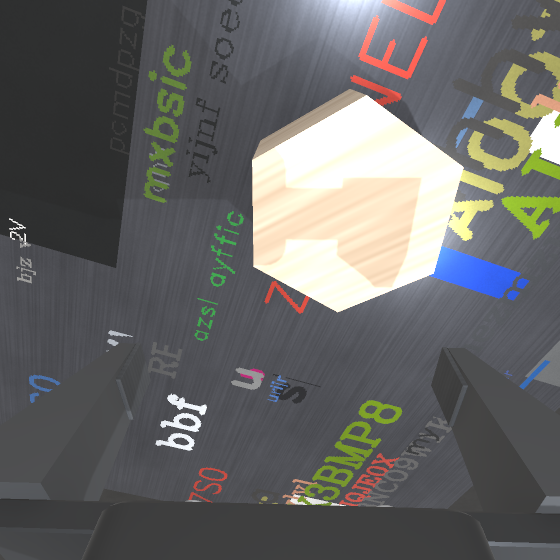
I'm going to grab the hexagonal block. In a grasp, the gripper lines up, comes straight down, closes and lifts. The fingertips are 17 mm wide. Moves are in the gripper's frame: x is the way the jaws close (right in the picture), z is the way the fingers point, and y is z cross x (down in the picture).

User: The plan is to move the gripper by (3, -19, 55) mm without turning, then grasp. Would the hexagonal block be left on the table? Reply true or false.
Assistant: true

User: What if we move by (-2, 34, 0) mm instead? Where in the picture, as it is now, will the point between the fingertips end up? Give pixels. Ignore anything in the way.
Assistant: (282, 431)

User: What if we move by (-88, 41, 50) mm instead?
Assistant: (117, 351)
